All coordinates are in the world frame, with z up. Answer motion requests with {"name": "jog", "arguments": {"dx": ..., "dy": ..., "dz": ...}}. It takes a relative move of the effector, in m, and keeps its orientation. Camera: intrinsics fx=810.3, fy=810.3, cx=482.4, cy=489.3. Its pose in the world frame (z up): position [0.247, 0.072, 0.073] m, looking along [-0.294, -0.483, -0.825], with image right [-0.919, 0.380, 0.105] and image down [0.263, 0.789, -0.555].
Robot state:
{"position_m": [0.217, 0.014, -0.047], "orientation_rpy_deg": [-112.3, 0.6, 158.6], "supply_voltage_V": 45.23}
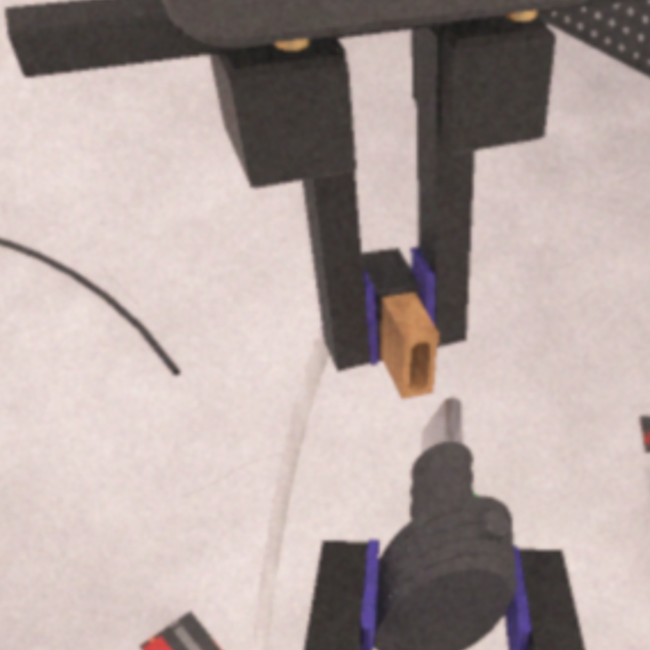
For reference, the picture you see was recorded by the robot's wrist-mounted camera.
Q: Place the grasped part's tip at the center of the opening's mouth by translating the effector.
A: {"name": "jog", "arguments": {"dx": 0.000, "dy": -0.013, "dz": 0.000}}
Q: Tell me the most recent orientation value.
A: [-112.3, 0.6, 158.6]
